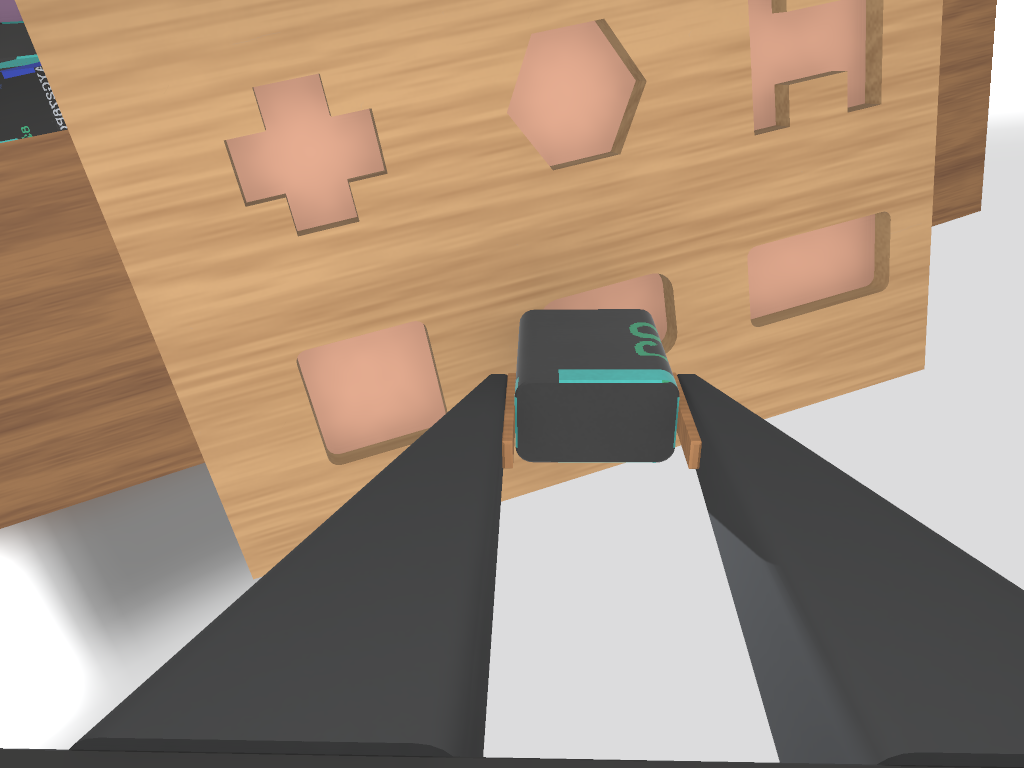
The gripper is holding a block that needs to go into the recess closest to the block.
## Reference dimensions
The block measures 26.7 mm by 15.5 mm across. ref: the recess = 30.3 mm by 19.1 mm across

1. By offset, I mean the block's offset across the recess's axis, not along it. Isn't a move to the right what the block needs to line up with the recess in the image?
Yes
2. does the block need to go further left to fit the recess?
no
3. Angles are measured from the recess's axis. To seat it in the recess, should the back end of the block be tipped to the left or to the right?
right
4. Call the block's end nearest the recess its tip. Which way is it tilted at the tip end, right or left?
right
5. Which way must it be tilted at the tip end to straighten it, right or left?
left
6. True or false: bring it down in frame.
False
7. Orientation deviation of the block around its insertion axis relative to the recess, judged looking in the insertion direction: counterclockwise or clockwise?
clockwise
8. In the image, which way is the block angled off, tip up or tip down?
Tip up
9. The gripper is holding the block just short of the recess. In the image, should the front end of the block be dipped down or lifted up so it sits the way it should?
down
